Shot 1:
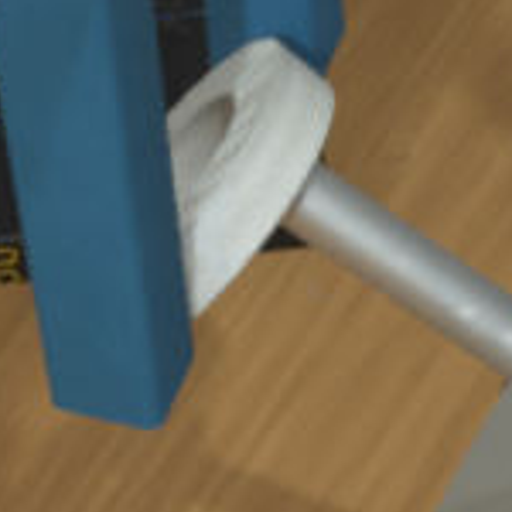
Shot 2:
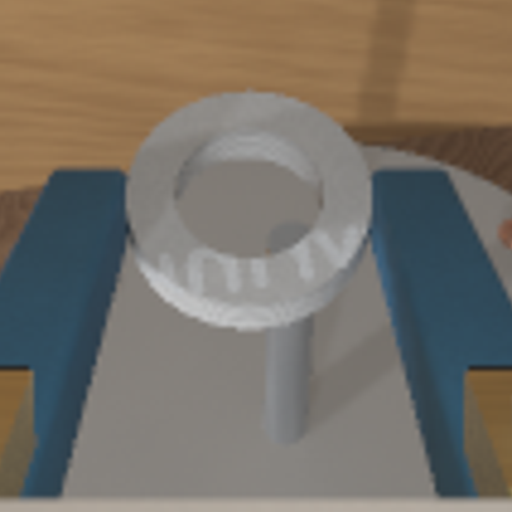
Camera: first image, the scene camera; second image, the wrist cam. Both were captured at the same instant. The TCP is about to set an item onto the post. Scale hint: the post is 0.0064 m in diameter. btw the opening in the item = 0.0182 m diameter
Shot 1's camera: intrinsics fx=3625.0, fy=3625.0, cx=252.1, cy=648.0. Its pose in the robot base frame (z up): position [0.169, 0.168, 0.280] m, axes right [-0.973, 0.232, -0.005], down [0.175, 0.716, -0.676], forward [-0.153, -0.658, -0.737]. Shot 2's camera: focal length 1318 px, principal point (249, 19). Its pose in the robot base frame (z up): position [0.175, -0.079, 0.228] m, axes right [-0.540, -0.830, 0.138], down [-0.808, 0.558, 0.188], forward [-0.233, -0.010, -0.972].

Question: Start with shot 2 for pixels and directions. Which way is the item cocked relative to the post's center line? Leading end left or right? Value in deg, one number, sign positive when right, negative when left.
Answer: -1
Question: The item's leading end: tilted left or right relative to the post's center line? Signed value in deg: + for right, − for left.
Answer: -1
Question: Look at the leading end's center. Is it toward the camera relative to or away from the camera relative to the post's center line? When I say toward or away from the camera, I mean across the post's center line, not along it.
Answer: away
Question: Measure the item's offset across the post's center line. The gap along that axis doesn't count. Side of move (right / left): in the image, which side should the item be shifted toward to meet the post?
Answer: Right
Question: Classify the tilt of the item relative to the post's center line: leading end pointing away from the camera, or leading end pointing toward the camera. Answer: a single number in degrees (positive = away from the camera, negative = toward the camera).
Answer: +6
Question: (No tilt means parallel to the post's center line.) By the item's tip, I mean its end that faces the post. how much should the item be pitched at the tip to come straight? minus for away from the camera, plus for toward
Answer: +6°
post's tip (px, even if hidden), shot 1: (271, 173)
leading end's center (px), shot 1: (222, 220)
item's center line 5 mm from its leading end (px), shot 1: (178, 186)
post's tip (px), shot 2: (292, 242)
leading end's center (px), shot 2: (248, 218)
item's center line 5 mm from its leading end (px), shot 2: (249, 197)
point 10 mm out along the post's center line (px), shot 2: (294, 192)
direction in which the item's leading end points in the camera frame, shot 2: [-0.01, 0.64, 0.77]
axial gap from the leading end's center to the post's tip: 1.6 mm
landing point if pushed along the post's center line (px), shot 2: (248, 226)
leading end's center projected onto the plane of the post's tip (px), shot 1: (237, 231)
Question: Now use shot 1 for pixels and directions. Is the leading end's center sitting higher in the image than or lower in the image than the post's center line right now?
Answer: lower
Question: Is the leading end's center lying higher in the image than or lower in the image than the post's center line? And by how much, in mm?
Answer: lower, 5.8 mm
